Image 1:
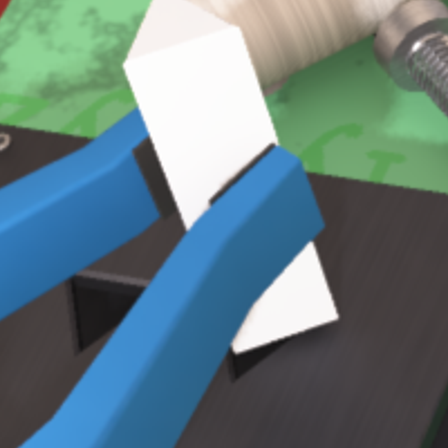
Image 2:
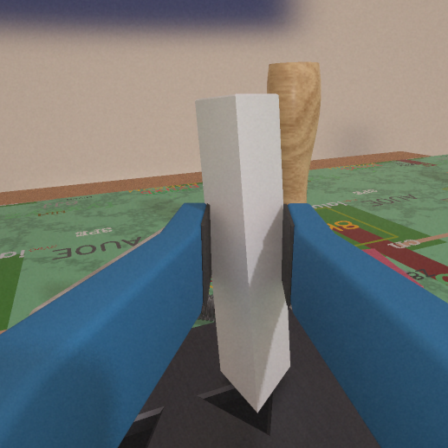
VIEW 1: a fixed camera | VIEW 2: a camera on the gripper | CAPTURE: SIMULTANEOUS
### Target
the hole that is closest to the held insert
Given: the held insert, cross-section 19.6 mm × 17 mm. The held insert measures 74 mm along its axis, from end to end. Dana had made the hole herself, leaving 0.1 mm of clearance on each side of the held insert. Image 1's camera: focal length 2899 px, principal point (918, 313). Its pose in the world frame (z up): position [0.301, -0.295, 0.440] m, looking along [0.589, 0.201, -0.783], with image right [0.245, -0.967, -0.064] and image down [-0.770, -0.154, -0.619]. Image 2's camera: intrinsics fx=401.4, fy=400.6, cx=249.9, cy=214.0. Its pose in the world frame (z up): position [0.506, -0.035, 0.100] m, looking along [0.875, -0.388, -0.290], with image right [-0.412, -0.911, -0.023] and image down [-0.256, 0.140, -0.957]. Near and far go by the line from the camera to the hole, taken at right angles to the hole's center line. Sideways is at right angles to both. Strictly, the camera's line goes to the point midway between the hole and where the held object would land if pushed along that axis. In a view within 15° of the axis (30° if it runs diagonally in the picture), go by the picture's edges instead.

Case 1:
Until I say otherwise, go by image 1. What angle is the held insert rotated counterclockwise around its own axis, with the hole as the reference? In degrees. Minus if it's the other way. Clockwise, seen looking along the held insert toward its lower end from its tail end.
-23
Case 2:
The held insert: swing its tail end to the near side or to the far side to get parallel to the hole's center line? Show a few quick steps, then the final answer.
If it were straight, the held insert would be seen about 41° from end-on
It's seen about 44° from end-on
Its tail end leans 44 - 41 = 3° to the far side, so its lower end points to the near side
=> near side
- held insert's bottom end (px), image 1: (279, 316)
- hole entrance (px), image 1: (258, 328)
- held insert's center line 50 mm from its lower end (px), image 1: (210, 125)
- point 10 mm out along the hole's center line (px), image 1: (245, 294)
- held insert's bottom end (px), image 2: (256, 382)
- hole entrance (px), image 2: (246, 398)
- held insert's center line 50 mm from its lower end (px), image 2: (243, 201)
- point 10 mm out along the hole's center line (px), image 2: (245, 365)
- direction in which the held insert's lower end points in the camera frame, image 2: [0.06, 0.96, 0.26]
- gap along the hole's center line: 1.7 mm
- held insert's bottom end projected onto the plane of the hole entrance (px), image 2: (256, 388)
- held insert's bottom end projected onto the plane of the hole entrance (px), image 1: (282, 321)
